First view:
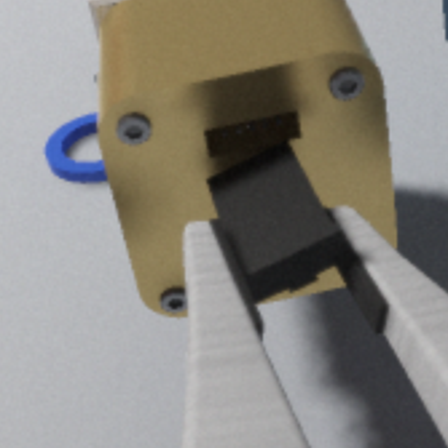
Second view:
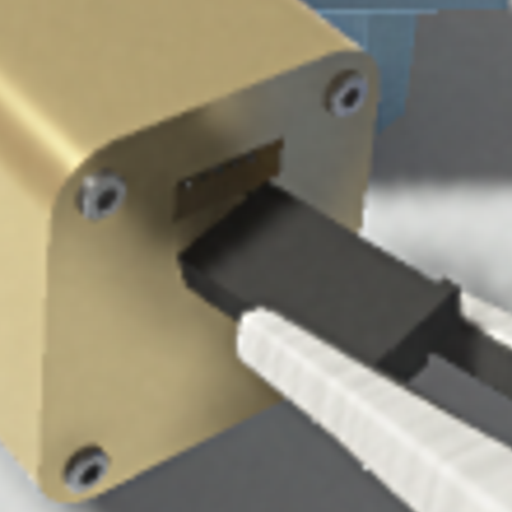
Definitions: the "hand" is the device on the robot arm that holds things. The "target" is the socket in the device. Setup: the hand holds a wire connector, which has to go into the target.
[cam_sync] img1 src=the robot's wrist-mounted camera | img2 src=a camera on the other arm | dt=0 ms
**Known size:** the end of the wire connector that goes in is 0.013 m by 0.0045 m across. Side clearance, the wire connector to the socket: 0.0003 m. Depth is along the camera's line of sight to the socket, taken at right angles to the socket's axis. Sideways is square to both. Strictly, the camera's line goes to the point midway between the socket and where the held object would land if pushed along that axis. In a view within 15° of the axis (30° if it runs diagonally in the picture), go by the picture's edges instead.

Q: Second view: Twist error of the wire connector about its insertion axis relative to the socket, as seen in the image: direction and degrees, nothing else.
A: counterclockwise 14°

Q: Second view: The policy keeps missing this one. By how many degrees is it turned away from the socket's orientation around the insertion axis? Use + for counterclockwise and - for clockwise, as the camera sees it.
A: 14°

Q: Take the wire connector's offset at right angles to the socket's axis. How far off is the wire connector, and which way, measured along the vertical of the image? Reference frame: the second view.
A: 4.2 mm toward the bottom

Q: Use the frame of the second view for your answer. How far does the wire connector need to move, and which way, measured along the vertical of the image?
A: 4.2 mm toward the top

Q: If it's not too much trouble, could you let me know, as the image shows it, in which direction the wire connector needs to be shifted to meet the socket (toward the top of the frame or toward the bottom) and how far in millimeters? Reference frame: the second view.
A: Toward the top of the frame, 4.2 mm

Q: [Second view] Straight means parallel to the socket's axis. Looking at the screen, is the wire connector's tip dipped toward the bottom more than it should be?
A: Yes

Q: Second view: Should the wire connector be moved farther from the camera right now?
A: No

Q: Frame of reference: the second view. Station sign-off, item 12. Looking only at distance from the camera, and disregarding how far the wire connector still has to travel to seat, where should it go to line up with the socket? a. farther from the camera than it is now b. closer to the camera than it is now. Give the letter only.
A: b

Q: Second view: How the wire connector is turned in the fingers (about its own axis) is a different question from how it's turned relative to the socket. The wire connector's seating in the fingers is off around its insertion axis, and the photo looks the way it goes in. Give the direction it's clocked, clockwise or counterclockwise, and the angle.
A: counterclockwise, 28°
